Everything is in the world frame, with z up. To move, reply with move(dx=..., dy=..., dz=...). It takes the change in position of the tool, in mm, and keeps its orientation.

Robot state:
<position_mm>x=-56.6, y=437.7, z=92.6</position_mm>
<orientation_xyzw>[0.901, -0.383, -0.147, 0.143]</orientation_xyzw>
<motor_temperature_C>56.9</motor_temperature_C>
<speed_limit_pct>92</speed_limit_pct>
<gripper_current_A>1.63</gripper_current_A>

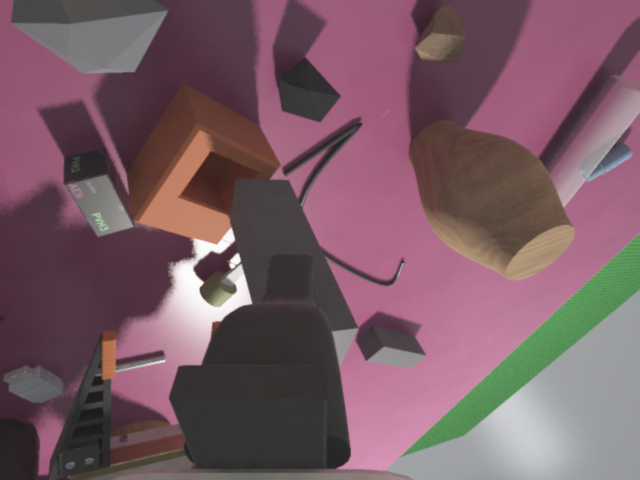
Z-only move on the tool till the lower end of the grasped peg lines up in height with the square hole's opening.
move(dx=0.0, dy=0.0, dz=-1.2)
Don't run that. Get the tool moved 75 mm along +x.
move(dx=75.0, dy=0.0, dz=0.0)
